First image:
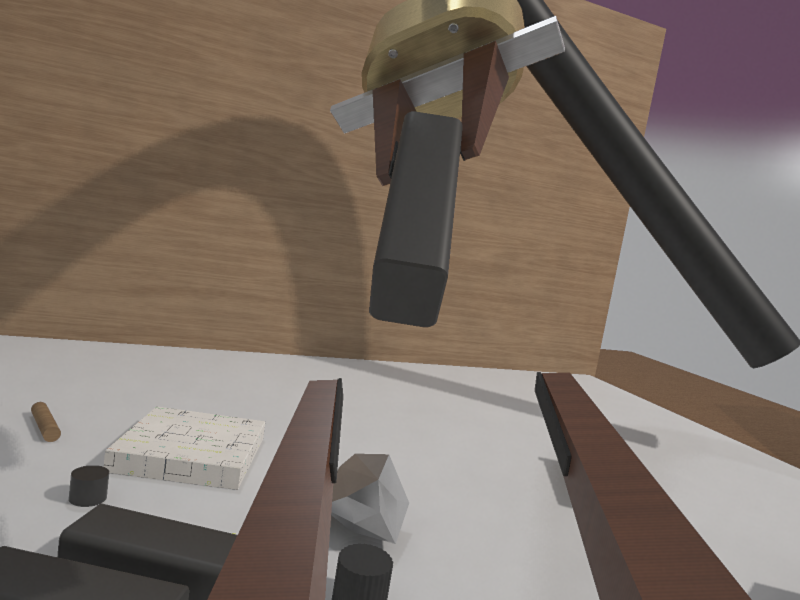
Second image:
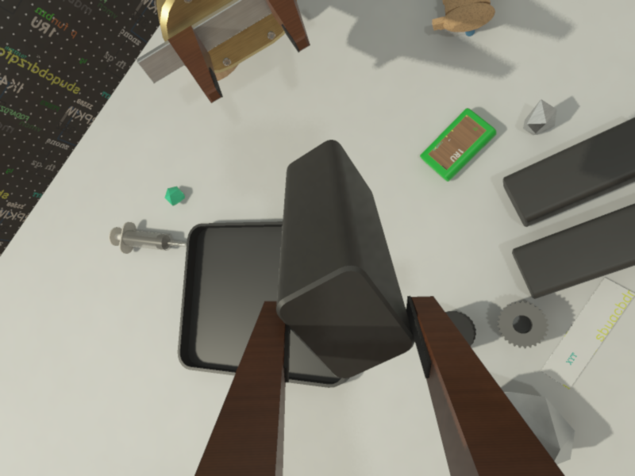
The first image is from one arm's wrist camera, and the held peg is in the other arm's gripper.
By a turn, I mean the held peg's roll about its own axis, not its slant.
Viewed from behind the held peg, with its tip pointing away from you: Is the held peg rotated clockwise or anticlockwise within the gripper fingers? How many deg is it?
Anticlockwise, 32.0 degrees
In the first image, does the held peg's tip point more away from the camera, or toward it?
Toward
